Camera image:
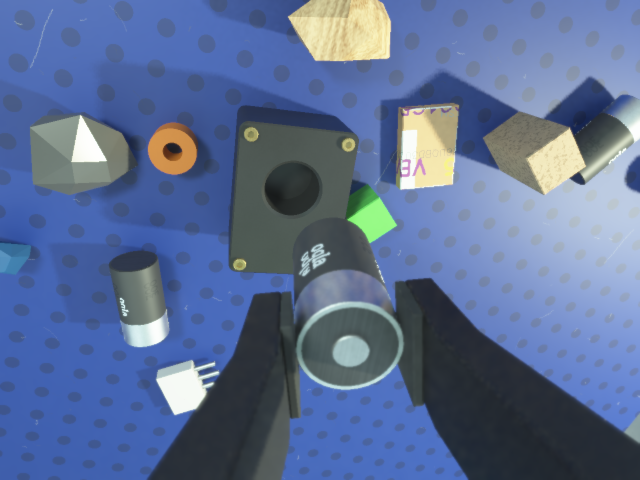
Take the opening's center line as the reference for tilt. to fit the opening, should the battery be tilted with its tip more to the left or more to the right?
left
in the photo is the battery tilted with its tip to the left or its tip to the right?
right
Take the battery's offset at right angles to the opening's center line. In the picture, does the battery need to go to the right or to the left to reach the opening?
It needs to go to the left.
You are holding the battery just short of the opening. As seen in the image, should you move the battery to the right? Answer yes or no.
No
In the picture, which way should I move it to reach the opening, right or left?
left
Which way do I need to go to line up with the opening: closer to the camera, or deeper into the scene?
Deeper into the scene.
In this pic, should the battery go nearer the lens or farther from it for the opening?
Farther
